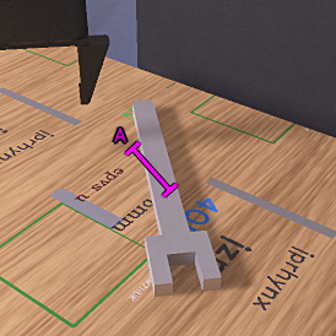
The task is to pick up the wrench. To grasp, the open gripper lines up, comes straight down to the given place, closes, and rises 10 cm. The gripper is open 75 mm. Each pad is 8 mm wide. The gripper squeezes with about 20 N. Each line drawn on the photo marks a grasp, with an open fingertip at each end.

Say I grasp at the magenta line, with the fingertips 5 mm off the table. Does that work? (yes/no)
no
